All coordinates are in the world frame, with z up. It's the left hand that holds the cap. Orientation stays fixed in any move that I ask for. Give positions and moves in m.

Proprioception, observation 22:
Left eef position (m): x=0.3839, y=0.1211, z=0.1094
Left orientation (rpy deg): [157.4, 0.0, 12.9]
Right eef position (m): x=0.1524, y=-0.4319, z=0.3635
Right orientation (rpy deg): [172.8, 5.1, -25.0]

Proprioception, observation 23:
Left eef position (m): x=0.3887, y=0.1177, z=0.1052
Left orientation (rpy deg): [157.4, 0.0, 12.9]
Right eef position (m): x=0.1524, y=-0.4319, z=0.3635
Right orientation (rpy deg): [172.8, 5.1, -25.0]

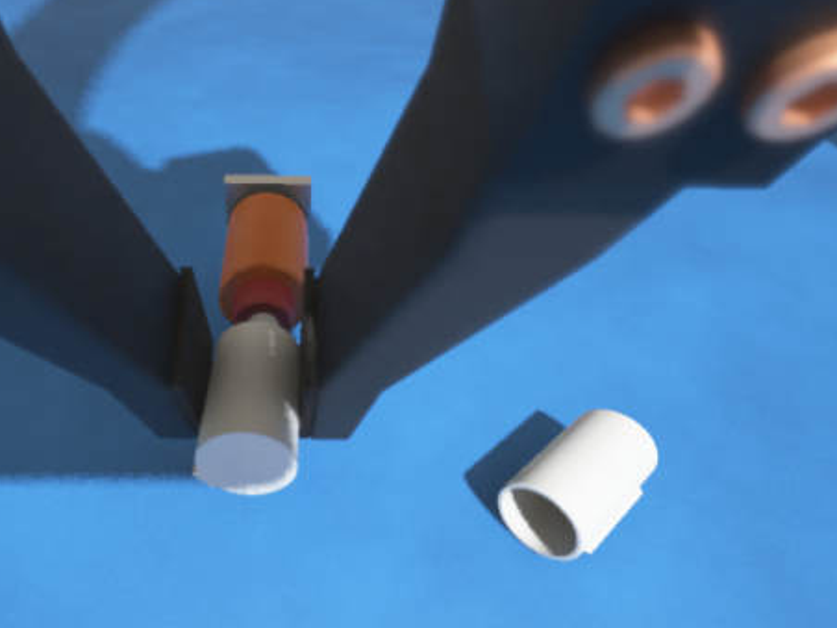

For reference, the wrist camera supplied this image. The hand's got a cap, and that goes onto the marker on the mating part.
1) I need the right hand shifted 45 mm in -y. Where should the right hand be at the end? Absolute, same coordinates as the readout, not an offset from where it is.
x=0.1524, y=-0.4769, z=0.3635
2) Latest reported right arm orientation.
[172.8, 5.1, -25.0]
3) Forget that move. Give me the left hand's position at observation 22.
x=0.3839, y=0.1211, z=0.1094
